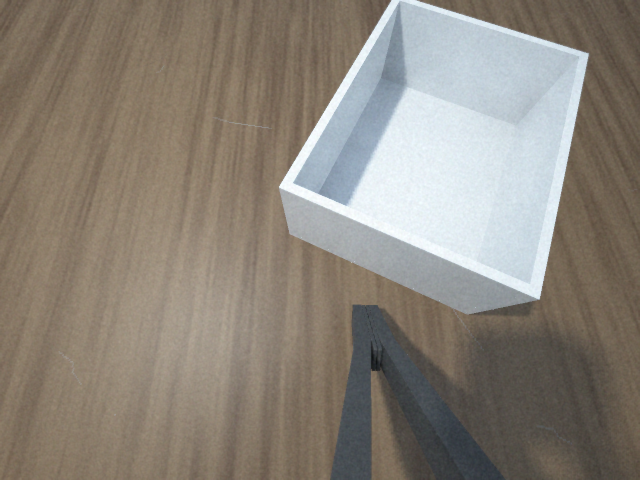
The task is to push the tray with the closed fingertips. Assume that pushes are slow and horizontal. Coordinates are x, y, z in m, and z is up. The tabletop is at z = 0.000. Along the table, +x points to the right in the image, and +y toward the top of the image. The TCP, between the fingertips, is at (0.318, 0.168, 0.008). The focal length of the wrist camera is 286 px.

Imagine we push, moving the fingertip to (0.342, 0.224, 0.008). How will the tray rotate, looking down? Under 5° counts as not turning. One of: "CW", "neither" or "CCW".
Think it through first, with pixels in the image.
The push goes from (364, 314) to (402, 209).
In the image, it goes mostly up.
The center of mass is at (425, 157). Projected to the push's height, it's at (419, 167).
The push's line passes through the center of mass.
Pushing up, through the center of mass, slides it with almost no turn.
Answer: neither
